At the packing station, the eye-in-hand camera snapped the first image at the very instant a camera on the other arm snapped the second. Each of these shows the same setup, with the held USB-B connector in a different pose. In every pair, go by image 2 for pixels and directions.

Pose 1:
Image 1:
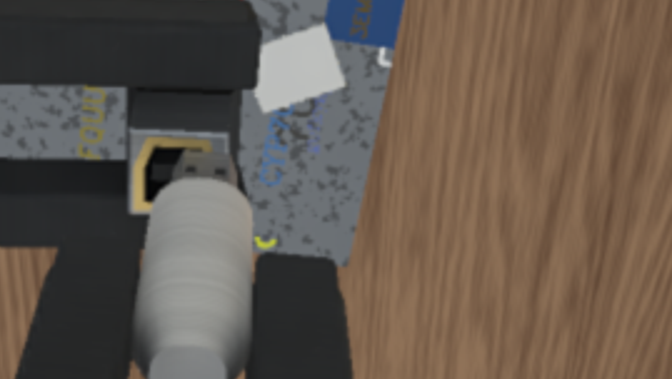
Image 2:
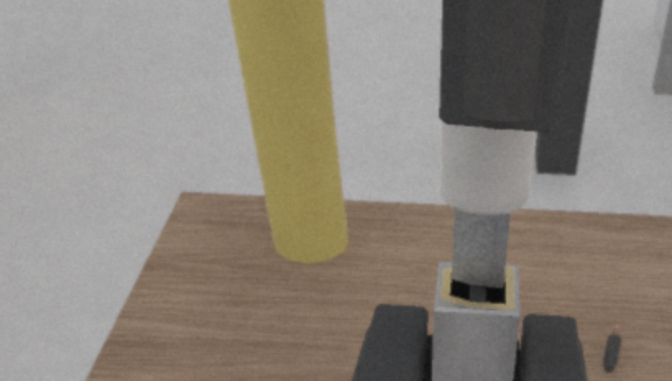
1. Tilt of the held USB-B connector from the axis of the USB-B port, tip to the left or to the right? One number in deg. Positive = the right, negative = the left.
0

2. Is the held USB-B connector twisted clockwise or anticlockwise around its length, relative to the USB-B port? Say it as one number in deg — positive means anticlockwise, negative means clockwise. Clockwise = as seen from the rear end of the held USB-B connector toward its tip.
-3

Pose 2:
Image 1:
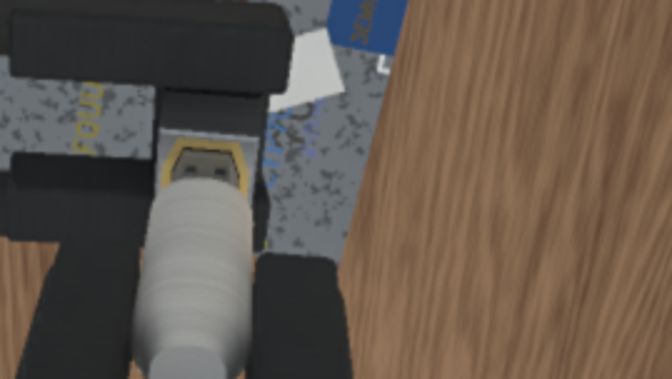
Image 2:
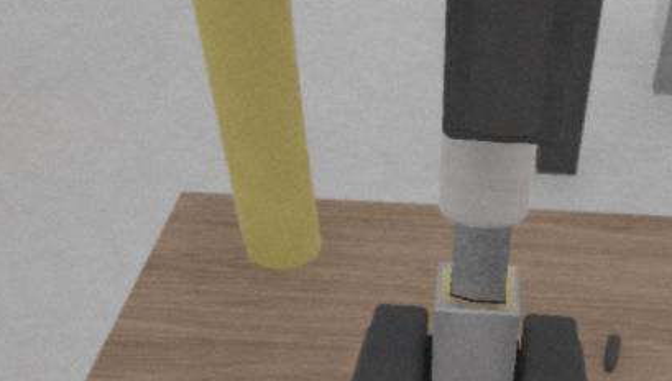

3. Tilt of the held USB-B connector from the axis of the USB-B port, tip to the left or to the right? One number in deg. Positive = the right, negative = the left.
0

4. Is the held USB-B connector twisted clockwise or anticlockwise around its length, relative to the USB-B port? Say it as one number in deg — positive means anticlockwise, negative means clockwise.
0

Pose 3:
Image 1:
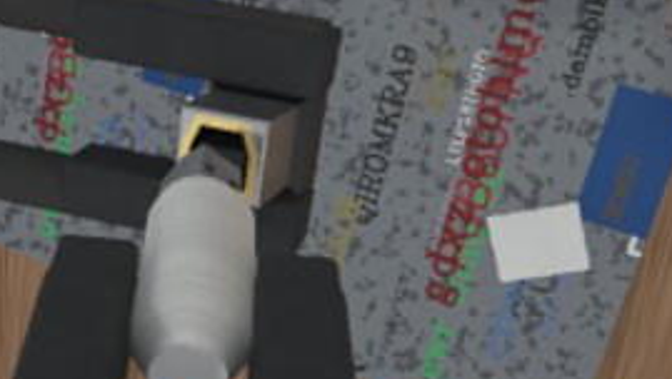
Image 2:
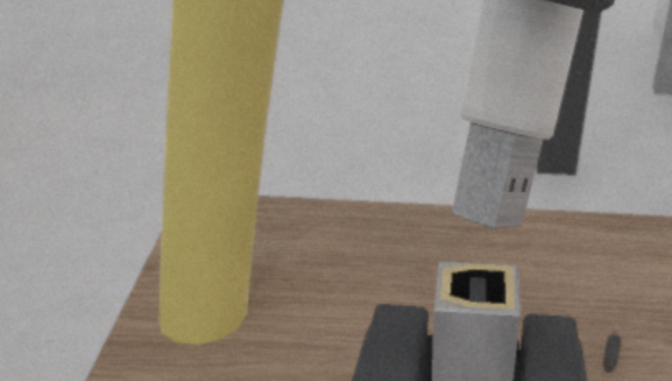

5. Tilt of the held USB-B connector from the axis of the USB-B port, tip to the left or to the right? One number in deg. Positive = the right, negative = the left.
-8

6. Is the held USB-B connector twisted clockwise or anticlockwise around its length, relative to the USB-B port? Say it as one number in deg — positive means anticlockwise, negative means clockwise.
-32
